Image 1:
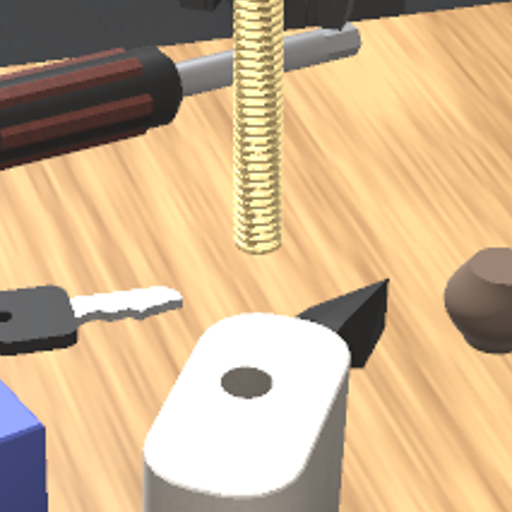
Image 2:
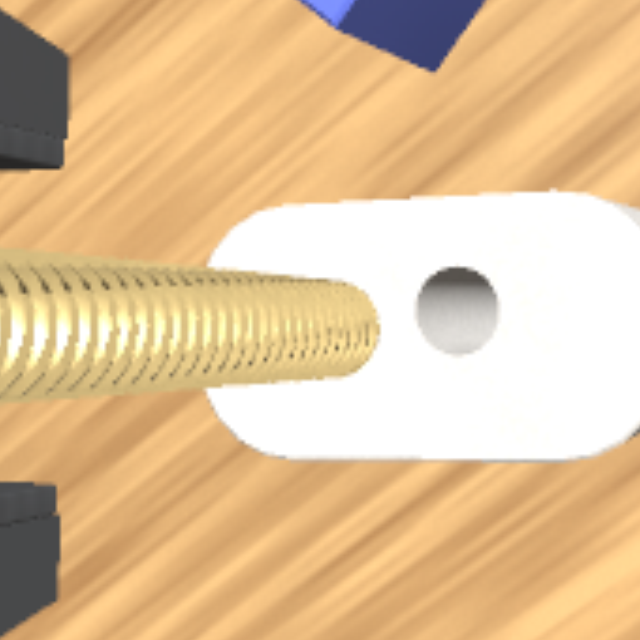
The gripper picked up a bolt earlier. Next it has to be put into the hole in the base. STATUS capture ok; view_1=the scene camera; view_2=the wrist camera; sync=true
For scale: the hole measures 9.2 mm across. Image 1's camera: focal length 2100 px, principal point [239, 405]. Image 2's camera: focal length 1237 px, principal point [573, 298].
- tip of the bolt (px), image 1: [258, 243]
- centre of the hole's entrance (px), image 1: [246, 382]
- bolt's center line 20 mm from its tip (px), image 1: [258, 136]
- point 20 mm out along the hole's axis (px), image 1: [250, 286]
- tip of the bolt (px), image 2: [336, 328]
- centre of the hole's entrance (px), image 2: [457, 310]
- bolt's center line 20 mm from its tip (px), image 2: [198, 327]
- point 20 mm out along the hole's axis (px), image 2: [376, 315]
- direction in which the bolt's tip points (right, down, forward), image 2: [0.26, 0.03, 0.97]
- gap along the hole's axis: 28.6 mm
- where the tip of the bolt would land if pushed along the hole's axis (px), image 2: [461, 319]
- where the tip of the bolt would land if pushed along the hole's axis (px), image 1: [252, 382]
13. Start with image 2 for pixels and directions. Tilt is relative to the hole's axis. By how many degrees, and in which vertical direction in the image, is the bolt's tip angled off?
2° down
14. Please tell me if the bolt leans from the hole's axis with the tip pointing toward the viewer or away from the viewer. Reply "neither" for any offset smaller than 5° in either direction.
neither
